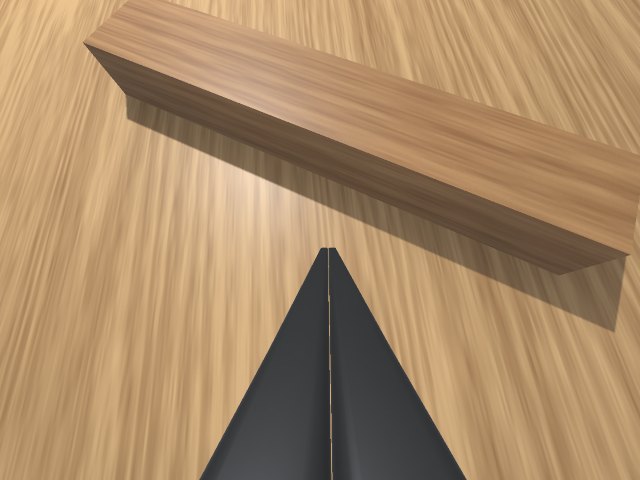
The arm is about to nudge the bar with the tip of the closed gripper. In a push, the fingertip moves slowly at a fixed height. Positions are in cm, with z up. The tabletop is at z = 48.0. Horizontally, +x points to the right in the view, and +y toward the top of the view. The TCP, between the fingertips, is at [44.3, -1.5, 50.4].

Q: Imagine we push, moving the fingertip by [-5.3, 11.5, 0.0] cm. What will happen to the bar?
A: It slides, and turns clockwise by about 15° (seen from above).

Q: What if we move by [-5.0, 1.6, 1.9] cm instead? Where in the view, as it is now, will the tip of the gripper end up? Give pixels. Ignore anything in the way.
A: [178, 197]

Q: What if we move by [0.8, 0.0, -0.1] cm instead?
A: [349, 258]

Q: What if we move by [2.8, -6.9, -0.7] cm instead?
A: [421, 475]

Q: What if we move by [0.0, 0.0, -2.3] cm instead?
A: [328, 272]
